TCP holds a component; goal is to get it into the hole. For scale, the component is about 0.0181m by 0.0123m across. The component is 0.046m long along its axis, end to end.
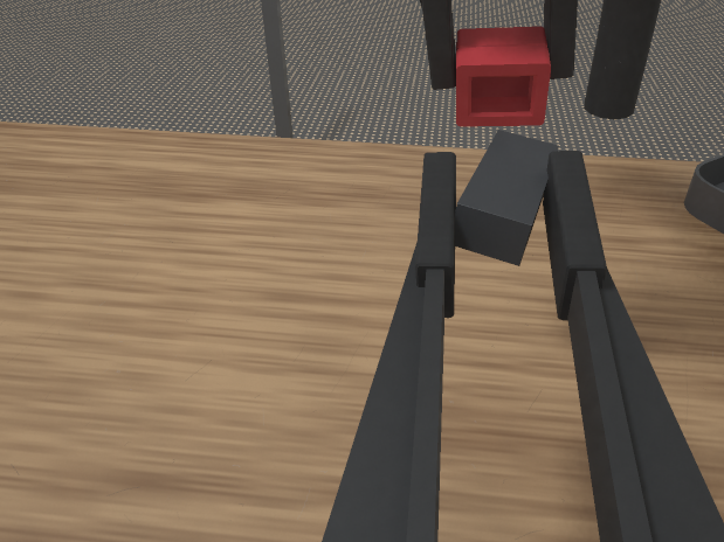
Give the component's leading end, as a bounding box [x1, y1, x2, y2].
[489, 129, 559, 182]
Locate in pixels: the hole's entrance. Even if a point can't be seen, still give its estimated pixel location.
(501, 96)
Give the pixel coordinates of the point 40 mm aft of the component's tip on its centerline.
(493, 223)
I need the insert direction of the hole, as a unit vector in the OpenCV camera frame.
[0.08, -0.74, 0.67]
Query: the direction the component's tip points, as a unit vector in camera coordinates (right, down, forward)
[0.35, -0.52, 0.78]
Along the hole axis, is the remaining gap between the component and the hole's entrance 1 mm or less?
No
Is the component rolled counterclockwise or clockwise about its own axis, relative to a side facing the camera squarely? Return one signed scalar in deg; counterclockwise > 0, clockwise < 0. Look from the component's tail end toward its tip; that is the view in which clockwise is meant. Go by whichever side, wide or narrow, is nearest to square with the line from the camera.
8
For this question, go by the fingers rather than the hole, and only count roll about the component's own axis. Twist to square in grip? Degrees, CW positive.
-10°
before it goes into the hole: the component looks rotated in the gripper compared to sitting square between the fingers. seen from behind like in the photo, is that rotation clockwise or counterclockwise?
clockwise
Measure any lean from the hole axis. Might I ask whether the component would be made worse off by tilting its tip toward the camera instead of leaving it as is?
No
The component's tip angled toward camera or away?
away
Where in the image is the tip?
(523, 155)
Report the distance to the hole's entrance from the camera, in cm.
21.4 cm
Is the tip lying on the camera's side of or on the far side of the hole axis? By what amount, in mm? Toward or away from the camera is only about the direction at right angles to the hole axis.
Camera's side, 0.3 mm
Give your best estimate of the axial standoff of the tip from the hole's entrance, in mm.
31.7 mm
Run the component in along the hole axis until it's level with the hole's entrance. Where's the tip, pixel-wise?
(517, 93)
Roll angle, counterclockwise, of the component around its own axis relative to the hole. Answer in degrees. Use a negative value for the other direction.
-8
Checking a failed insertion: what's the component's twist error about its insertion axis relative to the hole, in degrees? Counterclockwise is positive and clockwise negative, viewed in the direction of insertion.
-8°
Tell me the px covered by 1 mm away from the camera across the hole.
2.5
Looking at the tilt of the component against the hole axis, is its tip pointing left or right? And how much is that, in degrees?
Right, 13 deg
